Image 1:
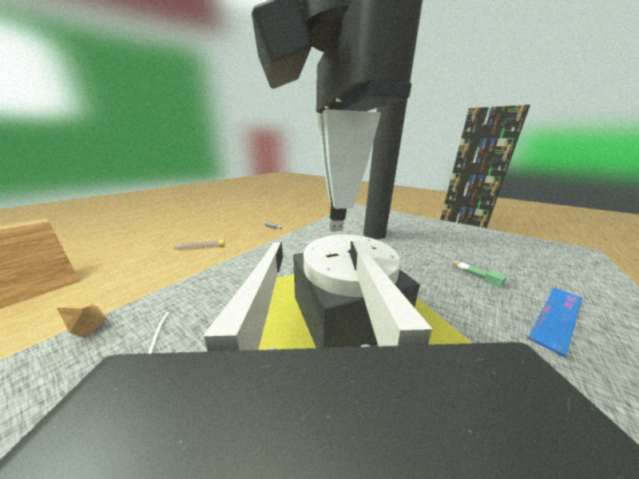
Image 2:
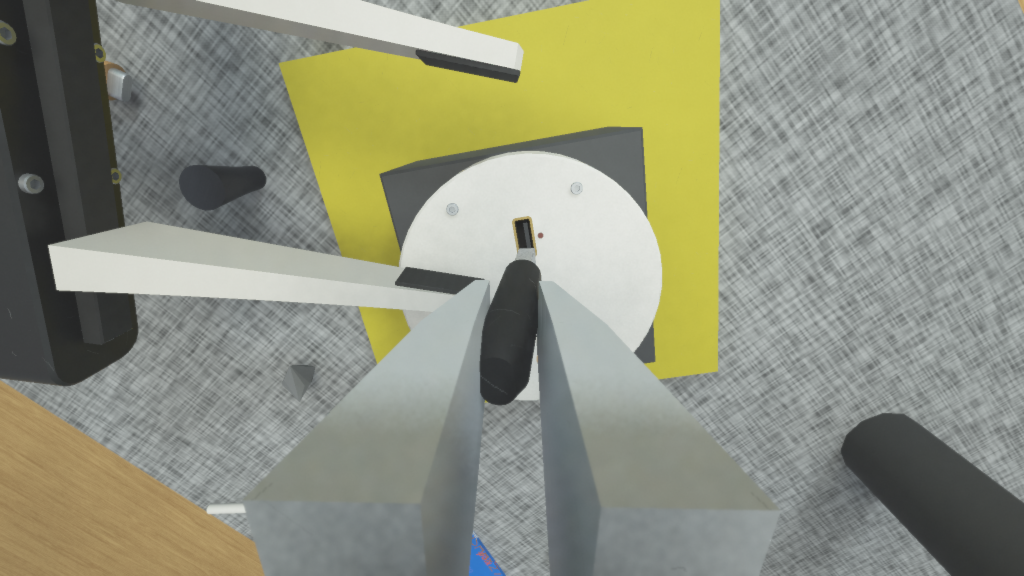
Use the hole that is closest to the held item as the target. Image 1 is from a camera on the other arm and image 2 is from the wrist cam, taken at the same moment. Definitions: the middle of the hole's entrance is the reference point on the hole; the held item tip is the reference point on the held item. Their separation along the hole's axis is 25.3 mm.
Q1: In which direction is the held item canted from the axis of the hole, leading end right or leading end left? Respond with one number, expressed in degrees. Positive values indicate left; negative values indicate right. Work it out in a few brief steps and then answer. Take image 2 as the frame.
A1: Leading end at [528, 268]
50 mm back along its center line: [499, 372]
If it were straight, that would be at [534, 363]
The difference has a component of 35.4 px left
At about 5.9 px/mm, that's 35.4 / 5.9 = 6.0 mm
Its rear end leans asin(6.0 / 50) = 7° that way, so its leading end points right
=> -7
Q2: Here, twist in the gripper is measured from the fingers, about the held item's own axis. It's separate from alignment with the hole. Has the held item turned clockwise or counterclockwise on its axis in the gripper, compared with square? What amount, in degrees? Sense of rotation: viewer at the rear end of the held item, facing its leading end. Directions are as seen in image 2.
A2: 5° counterclockwise
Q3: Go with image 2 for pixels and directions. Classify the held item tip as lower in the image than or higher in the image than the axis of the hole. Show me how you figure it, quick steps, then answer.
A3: Leading end at [528, 268], hole at [524, 237]
Gap along the axis ≈ 25.3 mm
Pushed straight in, it lands at [526, 244]
Its miss has a component of 6.7 px down in the image
Scale that way ≈ 2.91 px/mm
Offset = 6.7 / 2.91 = 2.3 mm
=> lower
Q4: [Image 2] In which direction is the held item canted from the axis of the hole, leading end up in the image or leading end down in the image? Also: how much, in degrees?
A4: 3° up
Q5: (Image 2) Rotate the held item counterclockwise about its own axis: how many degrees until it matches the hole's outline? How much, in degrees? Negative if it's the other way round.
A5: 5
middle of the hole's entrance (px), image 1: [332, 255]
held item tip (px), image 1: [335, 230]
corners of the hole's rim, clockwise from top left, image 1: [325, 255], [337, 253], [339, 255], [327, 257]
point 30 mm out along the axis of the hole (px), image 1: [333, 226]
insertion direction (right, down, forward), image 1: [-0.02, 0.91, 0.41]
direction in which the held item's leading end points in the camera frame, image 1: [-0.08, 0.86, 0.51]
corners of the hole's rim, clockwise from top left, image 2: [514, 220], [529, 218], [535, 254], [520, 256]
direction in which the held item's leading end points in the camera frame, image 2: [0.13, -0.40, 0.91]
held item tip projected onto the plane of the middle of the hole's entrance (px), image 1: [334, 254]
